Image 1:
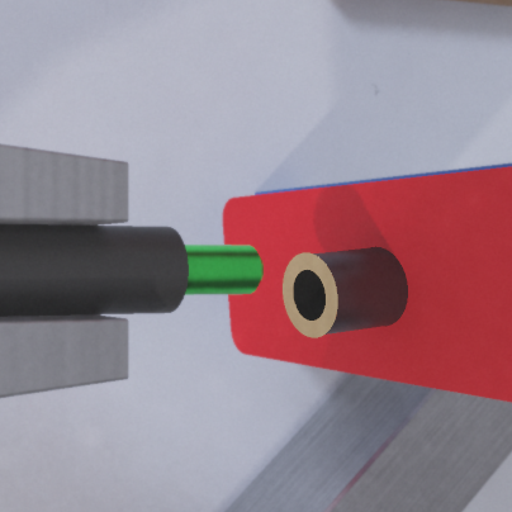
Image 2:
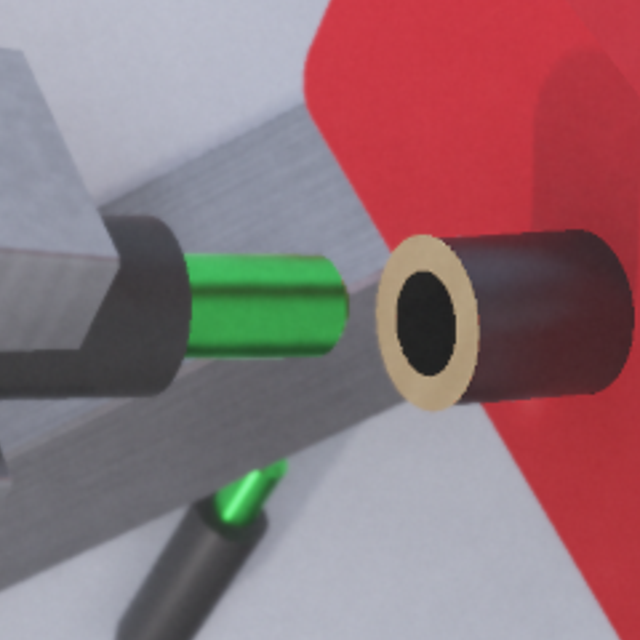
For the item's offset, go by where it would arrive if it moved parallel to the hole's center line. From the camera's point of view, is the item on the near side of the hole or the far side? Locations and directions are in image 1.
The near side.
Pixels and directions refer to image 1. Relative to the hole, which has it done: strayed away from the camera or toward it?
toward
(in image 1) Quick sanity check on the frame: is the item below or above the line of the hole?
Above
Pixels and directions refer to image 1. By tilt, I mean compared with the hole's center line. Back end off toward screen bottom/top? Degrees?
Toward screen top, 5°
